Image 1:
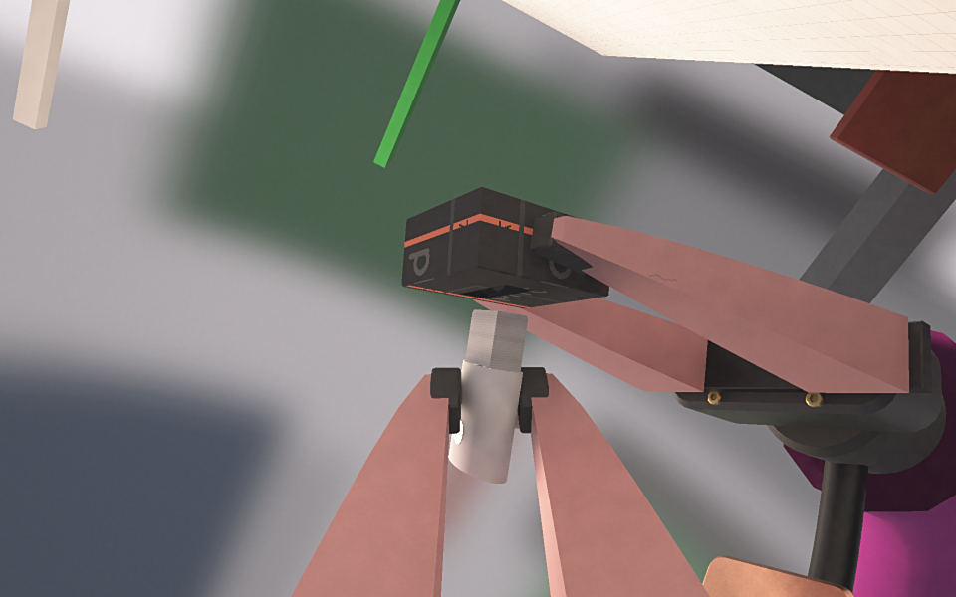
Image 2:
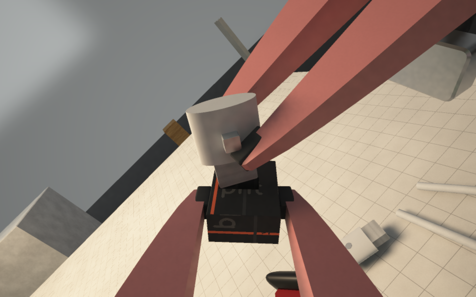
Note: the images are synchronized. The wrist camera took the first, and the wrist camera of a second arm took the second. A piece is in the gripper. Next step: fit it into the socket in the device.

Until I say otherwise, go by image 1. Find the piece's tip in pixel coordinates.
[499, 312]
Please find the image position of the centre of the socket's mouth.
[495, 292]
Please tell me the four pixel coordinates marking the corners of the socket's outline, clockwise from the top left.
[458, 293], [505, 284], [533, 290], [486, 299]
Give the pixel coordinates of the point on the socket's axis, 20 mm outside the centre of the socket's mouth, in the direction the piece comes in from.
[490, 376]
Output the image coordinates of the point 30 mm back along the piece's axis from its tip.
[480, 438]
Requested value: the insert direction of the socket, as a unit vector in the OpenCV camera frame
[0.05, -0.98, 0.18]
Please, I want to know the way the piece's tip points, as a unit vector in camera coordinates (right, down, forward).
[0.15, -0.99, 0.05]
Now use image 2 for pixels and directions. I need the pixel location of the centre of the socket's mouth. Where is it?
[239, 182]
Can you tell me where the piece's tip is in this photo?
[237, 178]
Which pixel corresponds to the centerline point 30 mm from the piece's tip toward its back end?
[224, 118]
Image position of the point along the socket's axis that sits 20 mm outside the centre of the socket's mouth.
[239, 146]
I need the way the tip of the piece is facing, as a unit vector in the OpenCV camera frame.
[0.16, 0.83, 0.54]
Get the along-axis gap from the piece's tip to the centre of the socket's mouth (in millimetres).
4.5 mm
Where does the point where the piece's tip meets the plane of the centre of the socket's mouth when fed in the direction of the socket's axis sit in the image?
[237, 186]
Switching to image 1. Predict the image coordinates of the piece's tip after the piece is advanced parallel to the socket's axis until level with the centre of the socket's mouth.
[500, 294]
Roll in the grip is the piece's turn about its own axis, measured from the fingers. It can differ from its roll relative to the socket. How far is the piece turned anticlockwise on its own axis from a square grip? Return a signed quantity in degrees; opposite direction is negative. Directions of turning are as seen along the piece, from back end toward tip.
-19
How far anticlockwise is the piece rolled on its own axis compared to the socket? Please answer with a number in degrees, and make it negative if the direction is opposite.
16
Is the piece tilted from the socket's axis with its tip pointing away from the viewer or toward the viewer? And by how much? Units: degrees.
Toward, 7 degrees
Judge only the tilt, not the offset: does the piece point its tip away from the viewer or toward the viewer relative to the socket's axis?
Toward
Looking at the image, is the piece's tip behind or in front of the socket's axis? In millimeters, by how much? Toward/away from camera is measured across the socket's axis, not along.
Behind, 2.1 mm
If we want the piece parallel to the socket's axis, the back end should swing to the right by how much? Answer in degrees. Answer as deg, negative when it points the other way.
6
